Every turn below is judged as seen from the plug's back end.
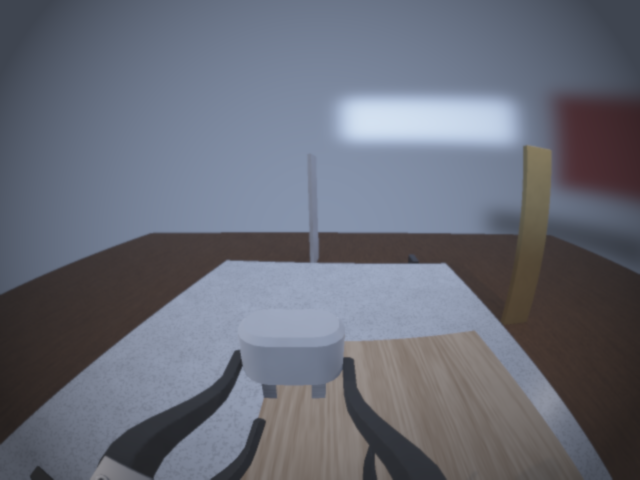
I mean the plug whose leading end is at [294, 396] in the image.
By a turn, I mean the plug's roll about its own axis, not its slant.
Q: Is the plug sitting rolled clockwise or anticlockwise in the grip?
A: Anticlockwise
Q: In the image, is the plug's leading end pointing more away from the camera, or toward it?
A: Away
